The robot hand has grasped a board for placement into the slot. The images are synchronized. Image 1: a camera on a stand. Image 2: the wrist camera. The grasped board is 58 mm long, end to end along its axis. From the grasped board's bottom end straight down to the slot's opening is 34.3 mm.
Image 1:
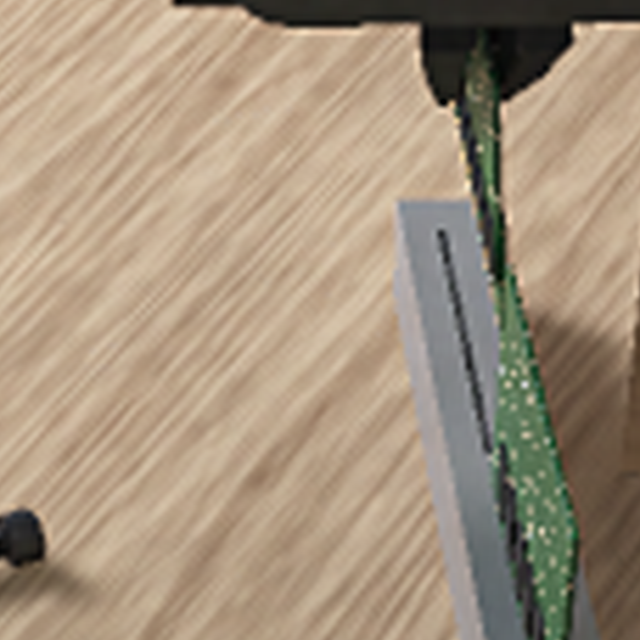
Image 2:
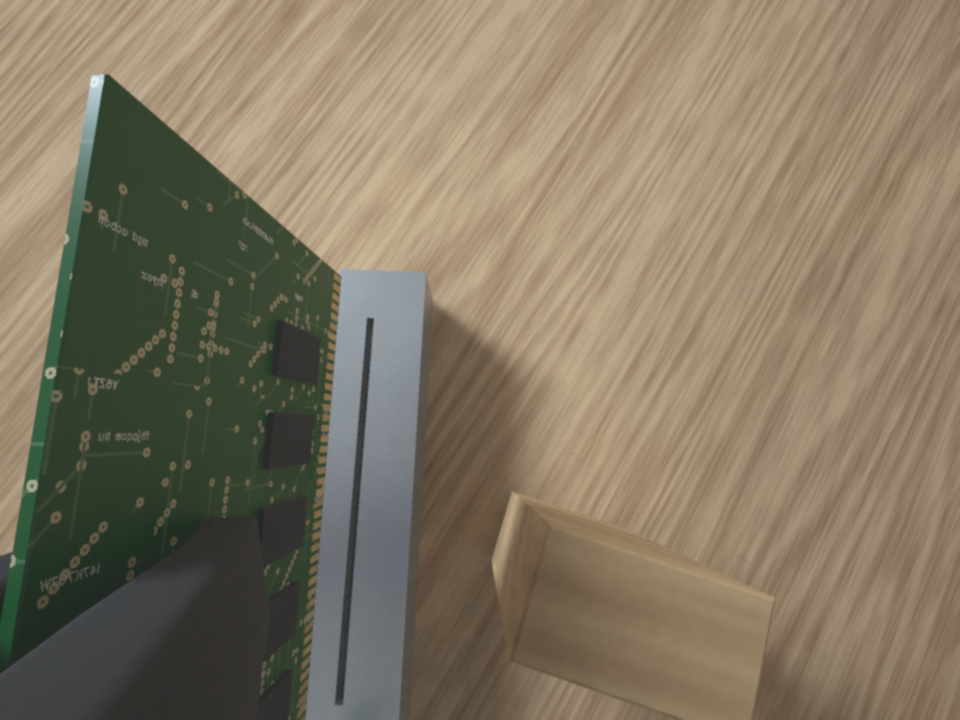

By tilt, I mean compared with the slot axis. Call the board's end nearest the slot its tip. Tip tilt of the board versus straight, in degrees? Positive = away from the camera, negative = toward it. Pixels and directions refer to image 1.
+4°
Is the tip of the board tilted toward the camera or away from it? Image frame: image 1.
away
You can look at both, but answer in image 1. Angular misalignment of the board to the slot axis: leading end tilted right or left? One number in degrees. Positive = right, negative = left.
5
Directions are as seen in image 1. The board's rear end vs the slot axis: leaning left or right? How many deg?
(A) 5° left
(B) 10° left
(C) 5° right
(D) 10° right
A
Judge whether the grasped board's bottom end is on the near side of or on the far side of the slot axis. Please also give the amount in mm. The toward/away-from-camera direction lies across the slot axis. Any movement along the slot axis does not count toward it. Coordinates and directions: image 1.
Near side, 1 mm
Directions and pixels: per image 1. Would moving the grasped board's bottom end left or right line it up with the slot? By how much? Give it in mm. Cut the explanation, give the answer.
Left, 1 mm
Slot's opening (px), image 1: [464, 336]
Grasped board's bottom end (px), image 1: [477, 207]
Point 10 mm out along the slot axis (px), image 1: [466, 298]
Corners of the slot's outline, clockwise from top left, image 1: [438, 233], [446, 233], [493, 449], [484, 449]
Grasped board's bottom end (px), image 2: [318, 519]
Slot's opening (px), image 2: [355, 497]
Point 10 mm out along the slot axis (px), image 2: [346, 500]
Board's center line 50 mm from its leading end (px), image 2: [97, 613]
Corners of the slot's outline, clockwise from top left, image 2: [366, 324], [373, 325], [343, 695], [335, 695]
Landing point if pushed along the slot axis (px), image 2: [359, 503]
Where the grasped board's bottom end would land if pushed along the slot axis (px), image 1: [469, 339]
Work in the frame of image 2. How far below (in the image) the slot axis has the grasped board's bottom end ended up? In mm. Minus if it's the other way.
2
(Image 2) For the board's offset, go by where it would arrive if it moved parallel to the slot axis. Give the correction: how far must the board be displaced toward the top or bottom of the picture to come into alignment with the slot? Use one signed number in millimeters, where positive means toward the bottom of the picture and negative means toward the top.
-2 mm
